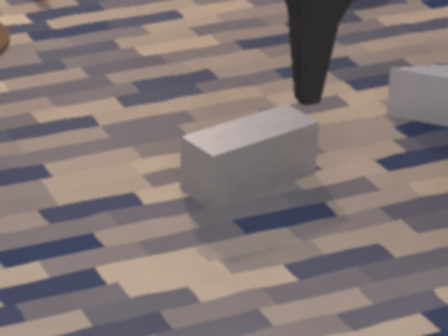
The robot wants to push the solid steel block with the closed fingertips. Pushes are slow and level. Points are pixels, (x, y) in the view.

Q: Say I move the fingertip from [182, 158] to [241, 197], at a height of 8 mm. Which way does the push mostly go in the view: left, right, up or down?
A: right

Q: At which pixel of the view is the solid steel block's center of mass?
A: [249, 155]

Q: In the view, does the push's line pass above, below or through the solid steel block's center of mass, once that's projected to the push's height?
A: Below it

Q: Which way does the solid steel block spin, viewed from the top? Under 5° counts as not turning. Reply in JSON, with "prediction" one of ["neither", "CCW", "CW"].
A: {"prediction": "CCW"}
